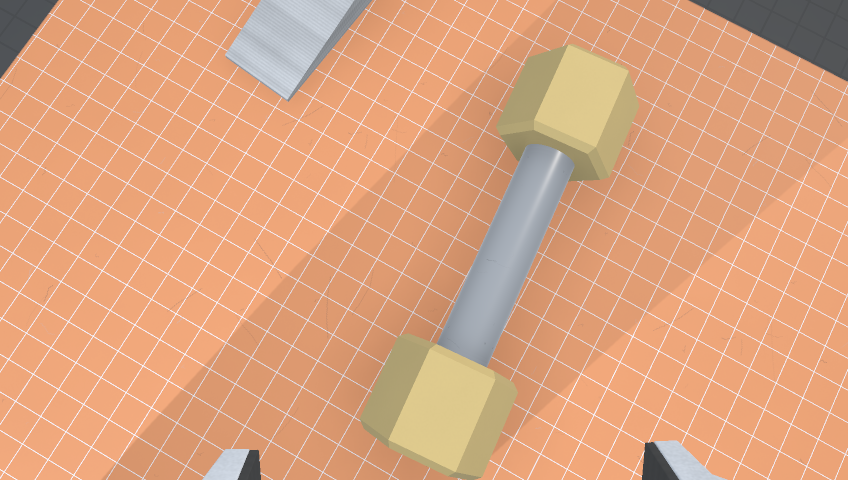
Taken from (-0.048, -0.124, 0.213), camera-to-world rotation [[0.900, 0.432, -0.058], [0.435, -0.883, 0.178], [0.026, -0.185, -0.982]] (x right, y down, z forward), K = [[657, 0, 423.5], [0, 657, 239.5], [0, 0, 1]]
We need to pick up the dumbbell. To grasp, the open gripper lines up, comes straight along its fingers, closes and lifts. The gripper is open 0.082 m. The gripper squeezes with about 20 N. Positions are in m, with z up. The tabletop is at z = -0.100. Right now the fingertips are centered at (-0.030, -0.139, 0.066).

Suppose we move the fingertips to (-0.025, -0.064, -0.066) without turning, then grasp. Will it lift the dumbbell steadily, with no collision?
No.

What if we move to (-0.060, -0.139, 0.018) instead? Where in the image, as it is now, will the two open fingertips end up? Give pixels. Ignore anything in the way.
(204, 395) and (488, 390)
